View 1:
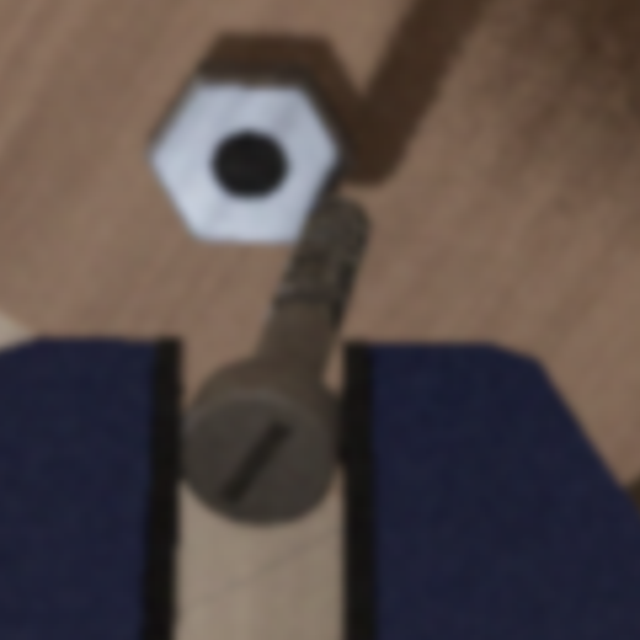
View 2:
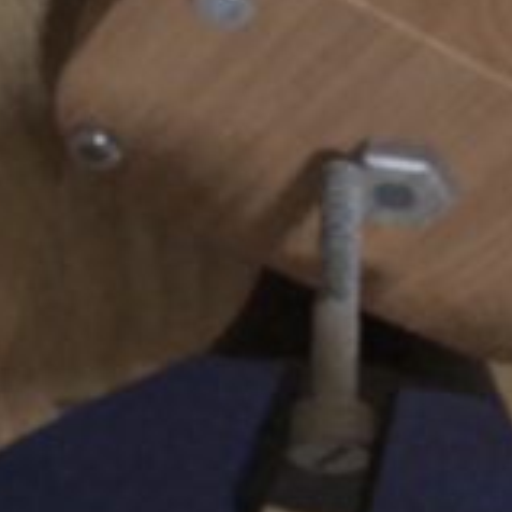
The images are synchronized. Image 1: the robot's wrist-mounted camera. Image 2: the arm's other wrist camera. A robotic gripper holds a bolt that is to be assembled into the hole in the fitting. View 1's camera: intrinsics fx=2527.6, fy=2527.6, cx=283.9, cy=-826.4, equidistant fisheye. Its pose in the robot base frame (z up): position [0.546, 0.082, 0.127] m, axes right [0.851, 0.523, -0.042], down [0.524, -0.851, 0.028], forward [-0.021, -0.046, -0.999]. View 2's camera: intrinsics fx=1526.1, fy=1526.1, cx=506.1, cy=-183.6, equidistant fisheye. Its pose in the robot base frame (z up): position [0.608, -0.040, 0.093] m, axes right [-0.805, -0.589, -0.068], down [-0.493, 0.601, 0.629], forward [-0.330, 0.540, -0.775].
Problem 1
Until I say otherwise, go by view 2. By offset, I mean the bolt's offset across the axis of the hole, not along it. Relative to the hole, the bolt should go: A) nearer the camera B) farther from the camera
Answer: B
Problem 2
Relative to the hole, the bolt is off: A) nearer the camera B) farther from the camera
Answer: A
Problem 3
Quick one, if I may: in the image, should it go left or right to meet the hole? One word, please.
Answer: right
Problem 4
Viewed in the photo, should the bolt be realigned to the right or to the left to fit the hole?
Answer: Right
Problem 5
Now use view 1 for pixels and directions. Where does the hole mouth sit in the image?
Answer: [249, 165]
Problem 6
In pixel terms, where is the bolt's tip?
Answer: [337, 224]
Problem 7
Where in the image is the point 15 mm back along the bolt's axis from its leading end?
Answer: [286, 372]
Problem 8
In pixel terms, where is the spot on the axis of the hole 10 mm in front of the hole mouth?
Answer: [235, 266]
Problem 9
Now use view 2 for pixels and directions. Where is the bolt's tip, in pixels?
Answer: [341, 172]
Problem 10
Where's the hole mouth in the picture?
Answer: [392, 196]
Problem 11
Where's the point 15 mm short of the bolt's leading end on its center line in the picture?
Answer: [334, 356]
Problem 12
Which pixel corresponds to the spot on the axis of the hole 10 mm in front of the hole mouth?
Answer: [376, 310]
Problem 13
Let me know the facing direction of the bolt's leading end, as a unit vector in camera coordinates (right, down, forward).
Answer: [-0.03, -0.67, 0.74]
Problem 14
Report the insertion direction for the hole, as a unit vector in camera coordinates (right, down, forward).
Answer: [0.07, -0.63, 0.77]
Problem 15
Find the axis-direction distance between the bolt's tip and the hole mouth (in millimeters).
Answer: 0 mm
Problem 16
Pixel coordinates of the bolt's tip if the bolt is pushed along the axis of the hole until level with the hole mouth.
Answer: [341, 169]
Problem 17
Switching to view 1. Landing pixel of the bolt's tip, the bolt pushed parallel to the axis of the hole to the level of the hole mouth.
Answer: [337, 221]
